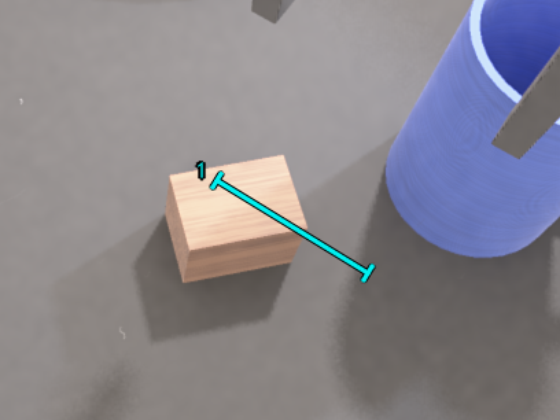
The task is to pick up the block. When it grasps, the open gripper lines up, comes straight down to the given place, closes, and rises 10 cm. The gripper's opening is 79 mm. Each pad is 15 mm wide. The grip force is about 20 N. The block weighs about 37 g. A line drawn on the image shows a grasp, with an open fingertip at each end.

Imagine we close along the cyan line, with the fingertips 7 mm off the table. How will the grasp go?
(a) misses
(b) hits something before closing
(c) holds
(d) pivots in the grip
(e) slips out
e
